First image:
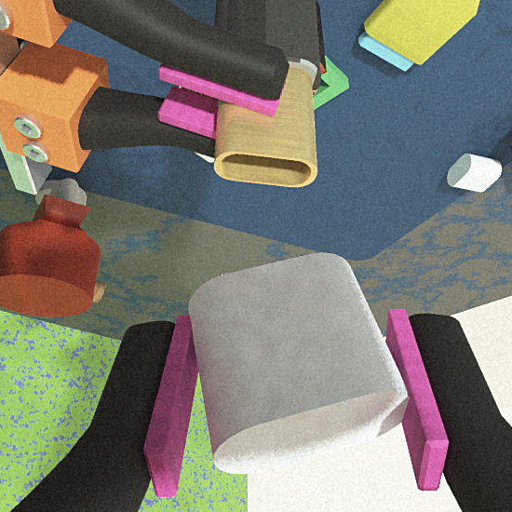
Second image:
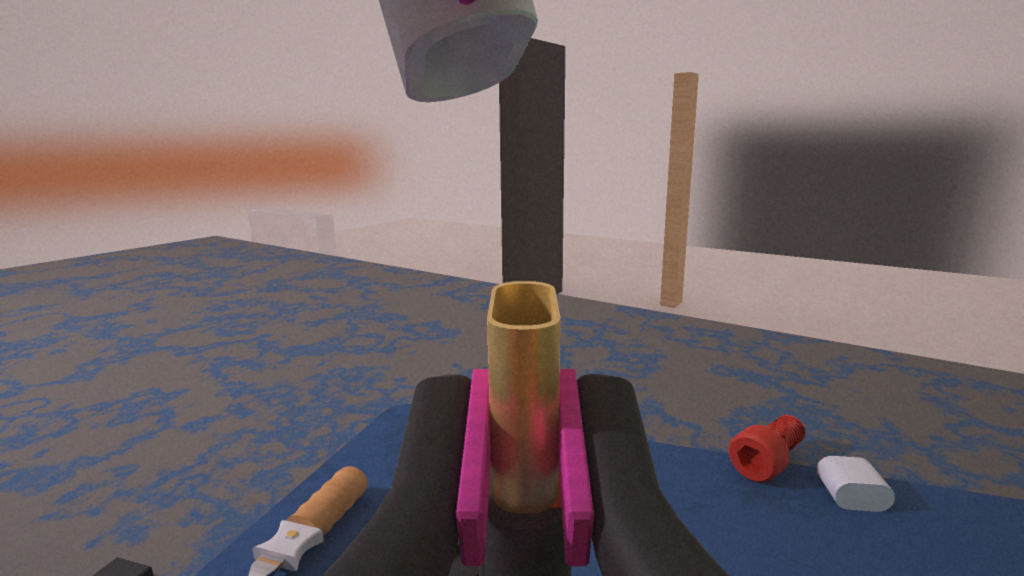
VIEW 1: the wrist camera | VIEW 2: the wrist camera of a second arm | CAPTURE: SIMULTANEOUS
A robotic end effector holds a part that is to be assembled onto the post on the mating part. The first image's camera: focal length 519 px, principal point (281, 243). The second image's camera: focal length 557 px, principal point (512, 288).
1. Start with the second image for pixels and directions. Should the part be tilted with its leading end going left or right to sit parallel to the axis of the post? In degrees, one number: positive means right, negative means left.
-15
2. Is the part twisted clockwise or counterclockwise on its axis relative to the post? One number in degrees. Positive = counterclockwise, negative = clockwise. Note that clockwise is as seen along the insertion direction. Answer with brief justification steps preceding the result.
Across its leading end, its midline runs from (406, 79) to (525, 52)
Matched to the post, that would run from (407, 83) to (527, 47)
So it's rolled about 13° counterclockwise
So: +13
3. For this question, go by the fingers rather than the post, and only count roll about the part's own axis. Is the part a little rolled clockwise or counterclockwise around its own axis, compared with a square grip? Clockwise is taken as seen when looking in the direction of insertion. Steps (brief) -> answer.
Across its leading end, its midline runs from (406, 79) to (525, 52)
Square in the fingers, that would run from (406, 79) to (526, 51)
So it's rolled about 2° counterclockwise
So: Counterclockwise
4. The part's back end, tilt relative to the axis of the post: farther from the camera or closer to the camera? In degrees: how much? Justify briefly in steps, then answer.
If it were straight, the part would be seen about 95° from end-on
It's seen about 107° from end-on
Its back end leans 107 - 95 = 12° farther from the camera, so its leading end points closer to the camera
So: 12° farther
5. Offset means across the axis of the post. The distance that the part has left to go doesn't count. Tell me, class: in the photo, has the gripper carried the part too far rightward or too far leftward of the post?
It has carried it too far leftward.
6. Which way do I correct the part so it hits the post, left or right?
right
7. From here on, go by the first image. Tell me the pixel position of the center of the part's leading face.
(271, 292)
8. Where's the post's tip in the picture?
(266, 170)
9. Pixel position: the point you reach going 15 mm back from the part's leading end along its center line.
(299, 382)
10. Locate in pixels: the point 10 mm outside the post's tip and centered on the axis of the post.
(266, 215)
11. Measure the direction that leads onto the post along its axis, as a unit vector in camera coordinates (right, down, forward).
[-0.01, -0.86, 0.51]
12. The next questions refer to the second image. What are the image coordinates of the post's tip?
(523, 302)
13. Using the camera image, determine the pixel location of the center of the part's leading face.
(466, 65)
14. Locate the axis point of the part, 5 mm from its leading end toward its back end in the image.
(454, 20)
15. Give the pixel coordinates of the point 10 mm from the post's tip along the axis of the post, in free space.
(523, 222)
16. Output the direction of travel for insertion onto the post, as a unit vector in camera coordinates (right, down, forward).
[0.01, 0.96, 0.28]
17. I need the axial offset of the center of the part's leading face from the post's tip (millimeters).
27.7
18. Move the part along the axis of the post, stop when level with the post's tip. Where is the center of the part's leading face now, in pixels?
(474, 303)
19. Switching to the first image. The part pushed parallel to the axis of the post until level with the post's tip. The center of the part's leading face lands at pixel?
(270, 148)
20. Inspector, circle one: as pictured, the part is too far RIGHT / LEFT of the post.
Right
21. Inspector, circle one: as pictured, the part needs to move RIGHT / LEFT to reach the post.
Left
